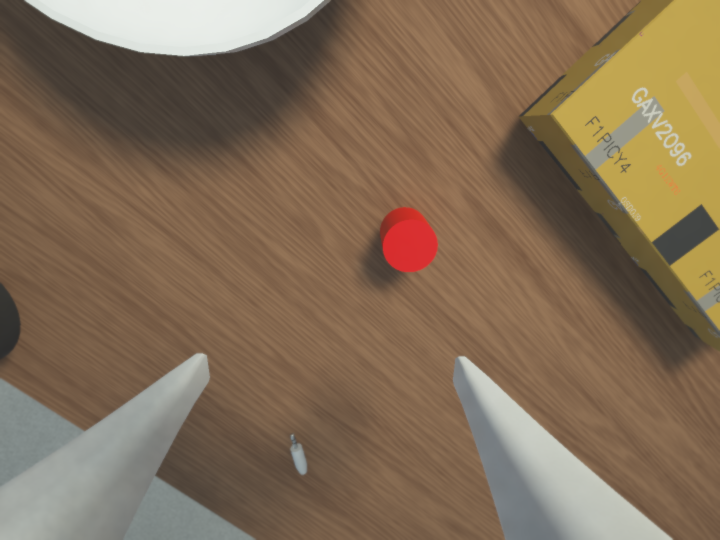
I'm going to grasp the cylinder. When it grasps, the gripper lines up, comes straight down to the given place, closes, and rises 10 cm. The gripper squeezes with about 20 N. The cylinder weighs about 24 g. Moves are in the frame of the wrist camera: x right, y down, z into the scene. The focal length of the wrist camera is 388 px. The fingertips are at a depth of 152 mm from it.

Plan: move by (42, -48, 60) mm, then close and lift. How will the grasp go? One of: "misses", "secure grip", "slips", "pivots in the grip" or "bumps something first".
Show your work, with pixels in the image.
Open fingertips: (328, 251) and (503, 254)
Their height above the table: 43 mm
Way in: clear.
Between the pads: nothing. They close 8 mm short of it.
Answer: misses

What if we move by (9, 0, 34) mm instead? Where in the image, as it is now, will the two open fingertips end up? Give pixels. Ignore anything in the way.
(254, 348) and (454, 351)
